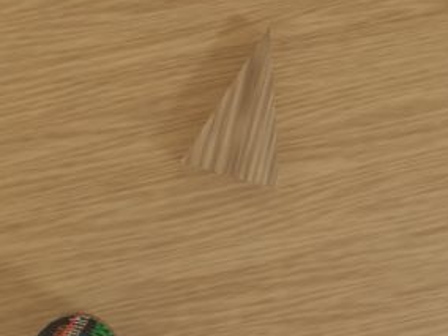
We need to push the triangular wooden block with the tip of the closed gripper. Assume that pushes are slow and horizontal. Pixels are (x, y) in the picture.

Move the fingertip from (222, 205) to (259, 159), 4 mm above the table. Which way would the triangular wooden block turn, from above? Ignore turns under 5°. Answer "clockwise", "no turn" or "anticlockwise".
anticlockwise
